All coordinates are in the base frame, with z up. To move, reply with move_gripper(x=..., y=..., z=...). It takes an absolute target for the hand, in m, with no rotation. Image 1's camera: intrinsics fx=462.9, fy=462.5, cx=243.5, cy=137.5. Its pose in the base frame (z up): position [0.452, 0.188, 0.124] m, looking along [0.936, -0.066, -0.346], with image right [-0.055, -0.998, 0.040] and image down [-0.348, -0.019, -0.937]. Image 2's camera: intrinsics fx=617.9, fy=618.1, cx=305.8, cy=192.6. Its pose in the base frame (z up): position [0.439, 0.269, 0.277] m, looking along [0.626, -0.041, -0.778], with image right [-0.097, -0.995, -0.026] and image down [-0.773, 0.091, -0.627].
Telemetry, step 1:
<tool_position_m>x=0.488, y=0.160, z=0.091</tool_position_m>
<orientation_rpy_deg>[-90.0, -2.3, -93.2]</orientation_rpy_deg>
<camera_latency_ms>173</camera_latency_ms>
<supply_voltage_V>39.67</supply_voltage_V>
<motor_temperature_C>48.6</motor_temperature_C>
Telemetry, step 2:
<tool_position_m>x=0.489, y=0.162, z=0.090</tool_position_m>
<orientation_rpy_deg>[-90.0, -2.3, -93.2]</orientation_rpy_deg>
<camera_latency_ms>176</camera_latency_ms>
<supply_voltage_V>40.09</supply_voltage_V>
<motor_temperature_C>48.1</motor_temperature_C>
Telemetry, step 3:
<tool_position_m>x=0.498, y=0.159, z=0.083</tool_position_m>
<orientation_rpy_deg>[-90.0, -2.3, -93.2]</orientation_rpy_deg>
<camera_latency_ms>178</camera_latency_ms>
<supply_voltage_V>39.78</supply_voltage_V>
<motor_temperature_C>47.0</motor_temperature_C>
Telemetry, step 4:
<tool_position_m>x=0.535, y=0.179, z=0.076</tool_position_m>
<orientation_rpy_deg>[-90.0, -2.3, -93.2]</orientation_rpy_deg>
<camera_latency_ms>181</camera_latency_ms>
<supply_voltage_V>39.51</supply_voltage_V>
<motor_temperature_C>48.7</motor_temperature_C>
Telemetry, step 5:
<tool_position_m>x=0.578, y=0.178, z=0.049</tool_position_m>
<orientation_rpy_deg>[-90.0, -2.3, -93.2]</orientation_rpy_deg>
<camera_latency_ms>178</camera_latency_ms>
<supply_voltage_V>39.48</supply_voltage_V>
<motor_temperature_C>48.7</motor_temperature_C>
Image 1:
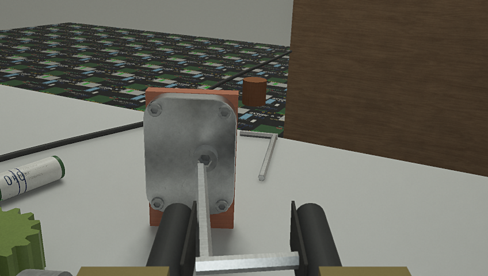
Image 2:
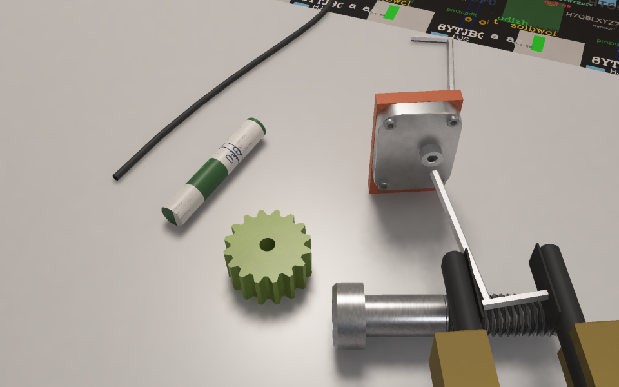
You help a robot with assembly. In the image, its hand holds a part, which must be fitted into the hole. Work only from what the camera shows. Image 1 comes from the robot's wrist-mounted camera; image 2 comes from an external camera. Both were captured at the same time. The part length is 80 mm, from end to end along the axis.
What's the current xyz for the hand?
x=0.578, y=0.178, z=0.049
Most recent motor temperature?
48.7 C
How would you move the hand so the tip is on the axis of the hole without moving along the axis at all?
move_gripper(x=0.578, y=0.177, z=0.048)
